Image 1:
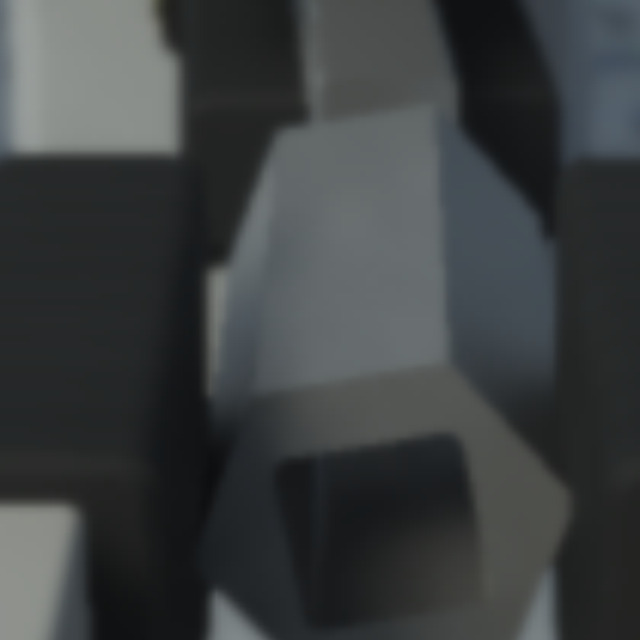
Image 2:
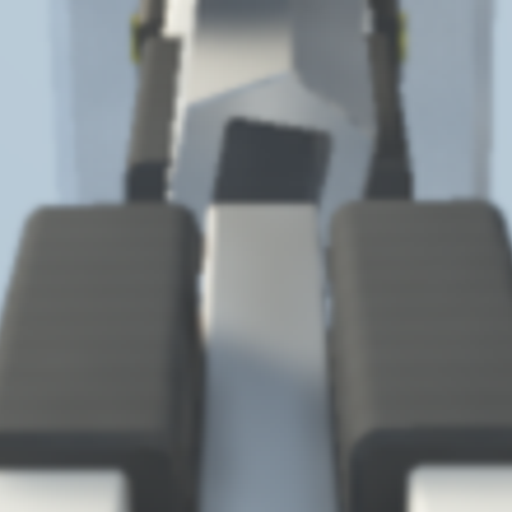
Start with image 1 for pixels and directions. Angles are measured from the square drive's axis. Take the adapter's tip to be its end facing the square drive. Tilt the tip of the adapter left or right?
Left

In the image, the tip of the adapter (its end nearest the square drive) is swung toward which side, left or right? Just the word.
right

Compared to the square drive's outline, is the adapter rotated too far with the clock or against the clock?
against

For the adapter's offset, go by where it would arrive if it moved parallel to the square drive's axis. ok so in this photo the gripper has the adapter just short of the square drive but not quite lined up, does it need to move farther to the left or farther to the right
farther to the right
